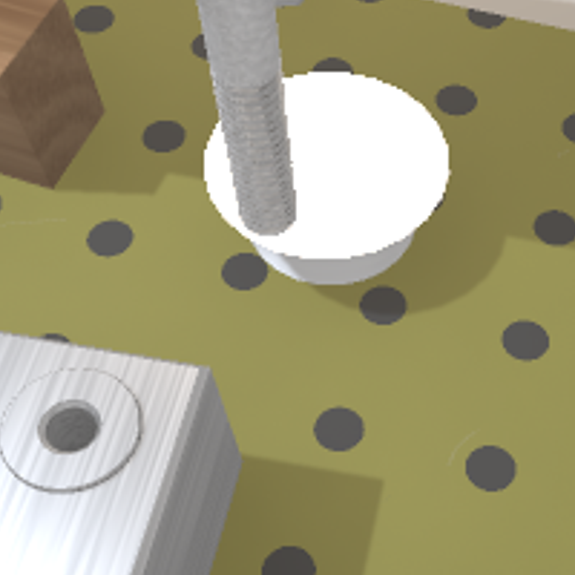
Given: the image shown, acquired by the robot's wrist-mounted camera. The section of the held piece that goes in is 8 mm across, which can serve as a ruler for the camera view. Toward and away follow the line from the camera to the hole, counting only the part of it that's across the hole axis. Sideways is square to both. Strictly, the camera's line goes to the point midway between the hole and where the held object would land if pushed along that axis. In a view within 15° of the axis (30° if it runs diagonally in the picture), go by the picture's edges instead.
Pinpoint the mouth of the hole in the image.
(69, 426)
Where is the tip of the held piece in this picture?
(268, 214)
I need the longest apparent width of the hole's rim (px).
53 px
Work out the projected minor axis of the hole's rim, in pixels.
43 px
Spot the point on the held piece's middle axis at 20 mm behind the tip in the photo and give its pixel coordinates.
(250, 97)
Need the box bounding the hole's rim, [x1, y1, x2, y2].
[43, 404, 95, 449]
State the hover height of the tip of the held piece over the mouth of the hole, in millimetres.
40.8 mm
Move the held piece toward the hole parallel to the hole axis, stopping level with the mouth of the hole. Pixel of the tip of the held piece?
(297, 375)
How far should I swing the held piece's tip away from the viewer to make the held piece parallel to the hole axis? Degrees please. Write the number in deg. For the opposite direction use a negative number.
-2
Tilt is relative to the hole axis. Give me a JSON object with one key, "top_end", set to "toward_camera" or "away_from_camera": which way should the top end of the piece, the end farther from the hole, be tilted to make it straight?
{"top_end": "away_from_camera"}
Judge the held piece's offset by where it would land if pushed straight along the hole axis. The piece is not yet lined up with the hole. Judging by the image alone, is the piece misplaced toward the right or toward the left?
Toward the right
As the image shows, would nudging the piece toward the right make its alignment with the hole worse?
Yes
